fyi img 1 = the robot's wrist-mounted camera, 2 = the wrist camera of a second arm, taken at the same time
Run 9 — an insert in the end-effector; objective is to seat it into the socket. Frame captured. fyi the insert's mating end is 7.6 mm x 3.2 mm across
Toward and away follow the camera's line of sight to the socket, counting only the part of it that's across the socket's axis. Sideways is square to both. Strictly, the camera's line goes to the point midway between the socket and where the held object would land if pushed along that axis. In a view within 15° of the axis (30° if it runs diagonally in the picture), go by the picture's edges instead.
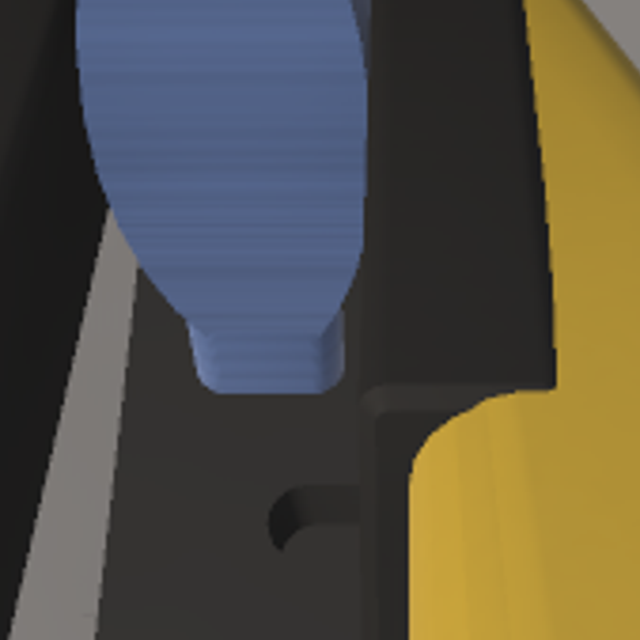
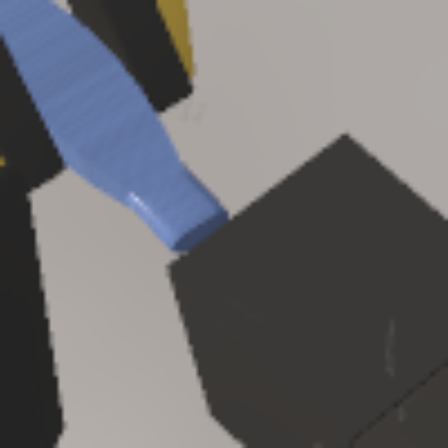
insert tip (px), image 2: x=201, y=232
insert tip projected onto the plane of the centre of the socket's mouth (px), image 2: x=265, y=291
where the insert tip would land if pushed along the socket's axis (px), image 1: x=295, y=454
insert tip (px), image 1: x=271, y=367

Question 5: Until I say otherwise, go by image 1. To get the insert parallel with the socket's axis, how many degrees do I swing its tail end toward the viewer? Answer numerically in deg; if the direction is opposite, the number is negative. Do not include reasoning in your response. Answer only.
-1
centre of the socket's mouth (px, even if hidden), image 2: x=283, y=254
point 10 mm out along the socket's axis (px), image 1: x=327, y=444
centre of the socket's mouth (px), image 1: x=346, y=521

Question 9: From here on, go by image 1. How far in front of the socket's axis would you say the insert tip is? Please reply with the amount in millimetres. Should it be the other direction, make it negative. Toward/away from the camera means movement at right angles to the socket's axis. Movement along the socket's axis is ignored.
-4.6

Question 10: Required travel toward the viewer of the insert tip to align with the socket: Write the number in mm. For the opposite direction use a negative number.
4.6
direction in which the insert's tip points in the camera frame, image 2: [0.66, 0.63, -0.41]
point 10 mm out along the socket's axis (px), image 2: x=222, y=199

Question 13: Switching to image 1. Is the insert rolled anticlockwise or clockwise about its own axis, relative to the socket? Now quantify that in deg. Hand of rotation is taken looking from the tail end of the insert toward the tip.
anticlockwise, 1°
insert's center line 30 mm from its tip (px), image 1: x=227, y=23

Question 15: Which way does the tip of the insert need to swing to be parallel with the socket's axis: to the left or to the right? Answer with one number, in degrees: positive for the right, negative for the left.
4

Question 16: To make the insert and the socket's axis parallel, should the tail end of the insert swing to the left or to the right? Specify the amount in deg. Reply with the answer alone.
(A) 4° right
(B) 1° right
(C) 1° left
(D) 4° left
D

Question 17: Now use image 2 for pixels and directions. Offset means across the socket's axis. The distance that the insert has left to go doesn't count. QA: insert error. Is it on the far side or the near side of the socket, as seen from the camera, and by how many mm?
Far side, 2.7 mm
